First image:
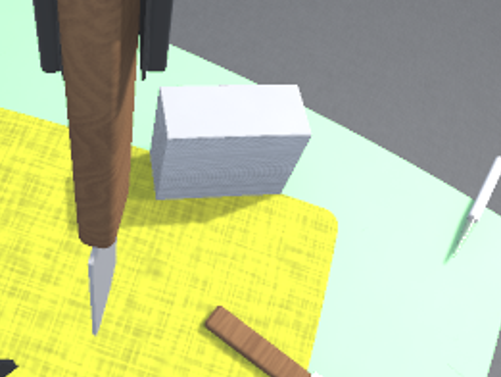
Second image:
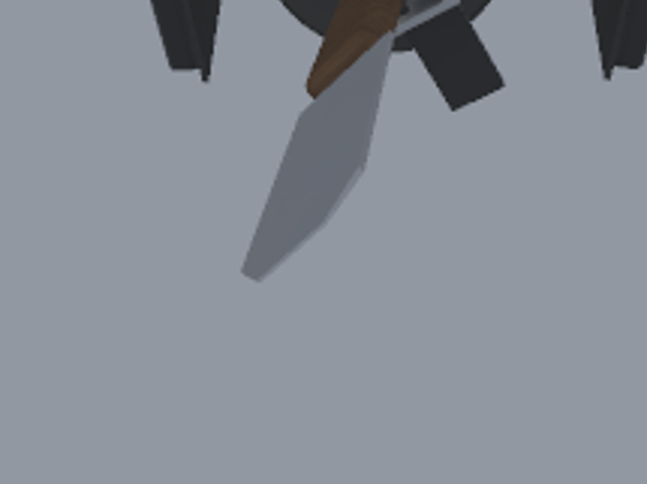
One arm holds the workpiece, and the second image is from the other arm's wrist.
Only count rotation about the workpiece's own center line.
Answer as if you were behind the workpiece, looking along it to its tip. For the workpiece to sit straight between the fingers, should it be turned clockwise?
No
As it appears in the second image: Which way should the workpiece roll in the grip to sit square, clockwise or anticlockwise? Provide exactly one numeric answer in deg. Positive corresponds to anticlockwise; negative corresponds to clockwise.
-15
